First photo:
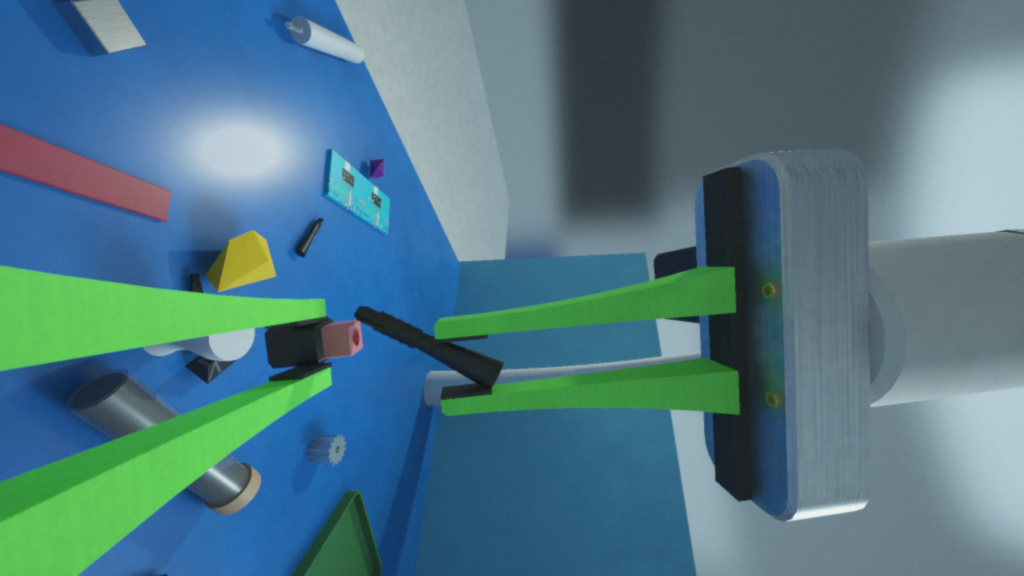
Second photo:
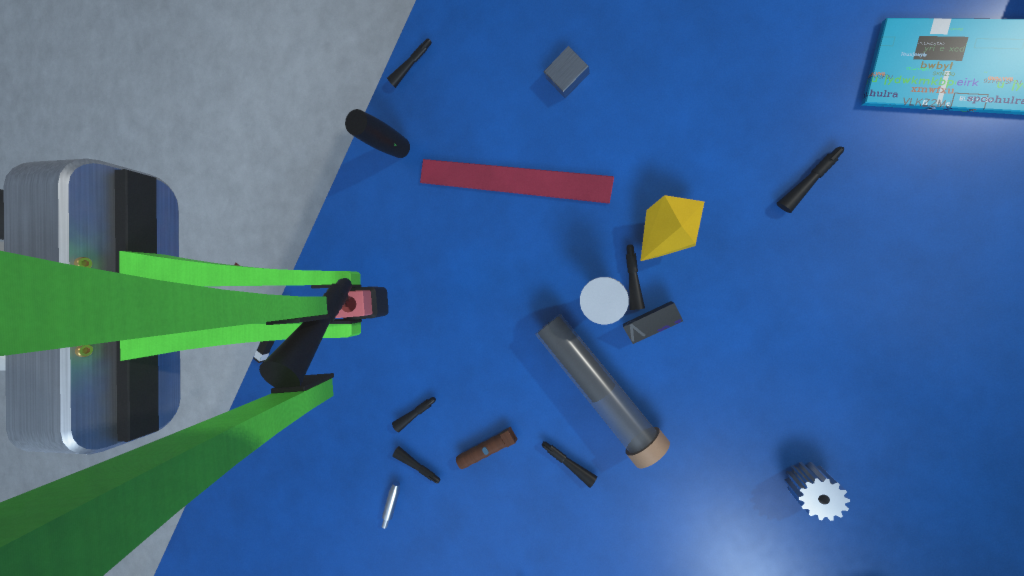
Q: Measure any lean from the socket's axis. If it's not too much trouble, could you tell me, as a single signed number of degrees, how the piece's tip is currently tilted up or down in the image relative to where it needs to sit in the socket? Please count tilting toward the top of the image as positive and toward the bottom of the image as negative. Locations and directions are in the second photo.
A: +32°

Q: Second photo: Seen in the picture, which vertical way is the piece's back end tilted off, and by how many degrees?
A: Down, 32°

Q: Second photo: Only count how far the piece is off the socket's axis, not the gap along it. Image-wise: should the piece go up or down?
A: Down

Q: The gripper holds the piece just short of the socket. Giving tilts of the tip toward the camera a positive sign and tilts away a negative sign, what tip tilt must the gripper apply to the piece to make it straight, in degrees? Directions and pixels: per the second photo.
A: +2°

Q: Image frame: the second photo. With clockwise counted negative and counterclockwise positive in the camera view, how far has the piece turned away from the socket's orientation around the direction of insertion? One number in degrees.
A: +23°

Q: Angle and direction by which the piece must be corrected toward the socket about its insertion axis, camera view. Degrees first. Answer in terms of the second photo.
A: 23° clockwise

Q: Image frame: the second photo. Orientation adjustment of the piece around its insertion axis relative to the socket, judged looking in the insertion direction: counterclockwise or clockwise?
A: clockwise
